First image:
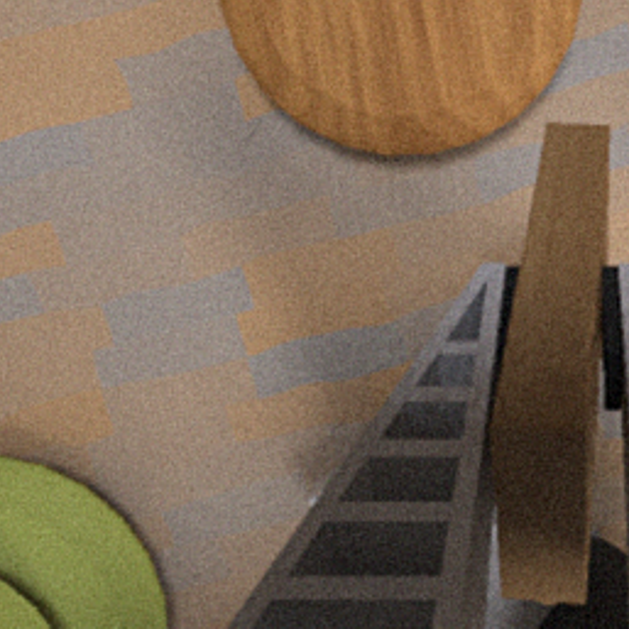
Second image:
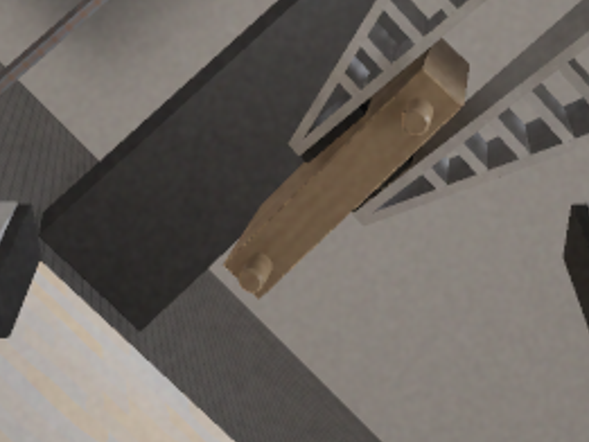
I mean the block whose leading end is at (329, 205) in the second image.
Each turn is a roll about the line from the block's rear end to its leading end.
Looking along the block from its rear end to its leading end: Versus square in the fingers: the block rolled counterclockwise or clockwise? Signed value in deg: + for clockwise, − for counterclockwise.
4
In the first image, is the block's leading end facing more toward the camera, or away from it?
Away
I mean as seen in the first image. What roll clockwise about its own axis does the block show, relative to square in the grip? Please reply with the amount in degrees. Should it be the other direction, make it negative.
4
